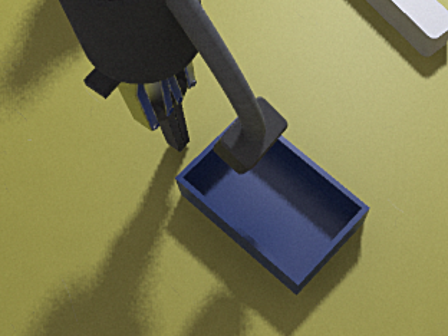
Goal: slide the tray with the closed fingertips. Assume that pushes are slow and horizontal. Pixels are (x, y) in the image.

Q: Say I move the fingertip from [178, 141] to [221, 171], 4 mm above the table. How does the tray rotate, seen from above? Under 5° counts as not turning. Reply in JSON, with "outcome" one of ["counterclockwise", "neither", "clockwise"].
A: {"outcome": "neither"}
